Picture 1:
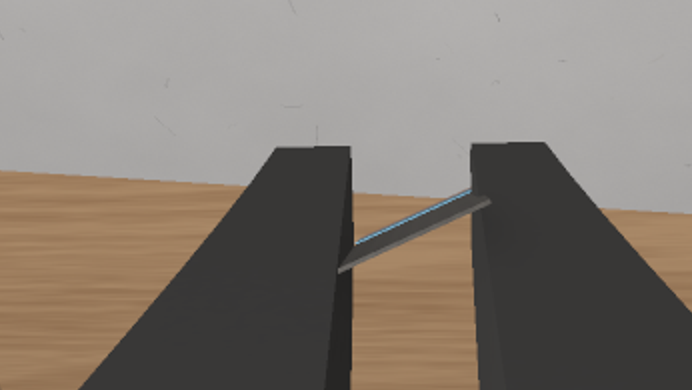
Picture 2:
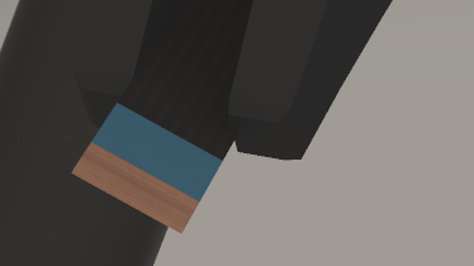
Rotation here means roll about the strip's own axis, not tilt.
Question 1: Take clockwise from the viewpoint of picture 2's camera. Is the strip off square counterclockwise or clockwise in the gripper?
clockwise
